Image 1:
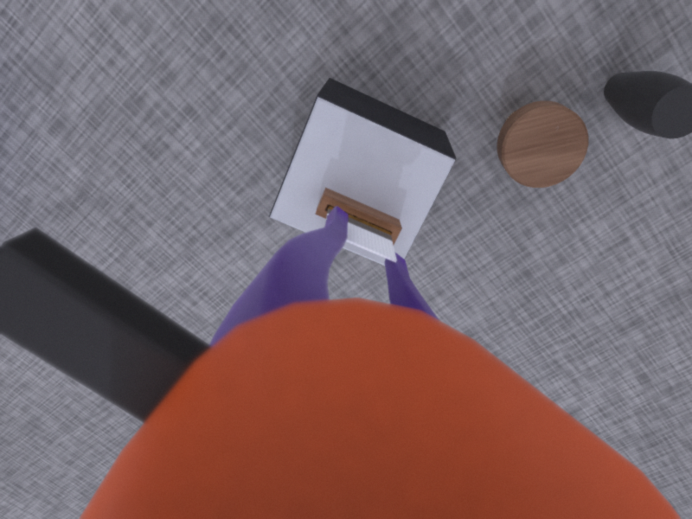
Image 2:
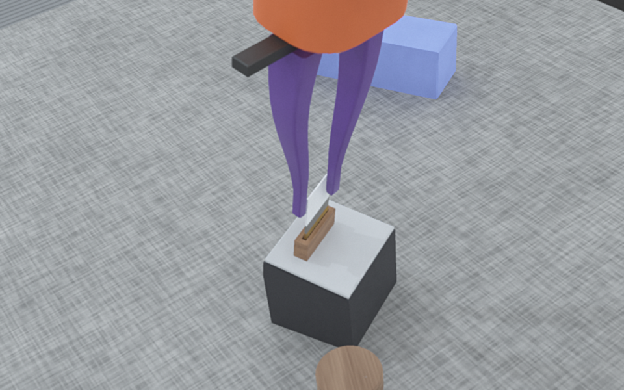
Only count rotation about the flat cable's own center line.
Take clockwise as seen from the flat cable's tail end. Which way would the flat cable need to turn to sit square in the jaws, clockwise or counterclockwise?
clockwise
